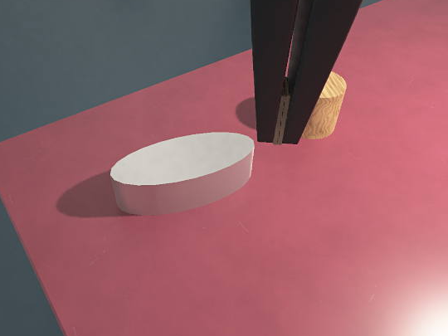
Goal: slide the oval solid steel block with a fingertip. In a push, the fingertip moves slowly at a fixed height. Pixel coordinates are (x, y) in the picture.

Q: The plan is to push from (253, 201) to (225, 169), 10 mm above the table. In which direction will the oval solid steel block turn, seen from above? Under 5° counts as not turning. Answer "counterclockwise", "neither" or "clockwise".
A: counterclockwise
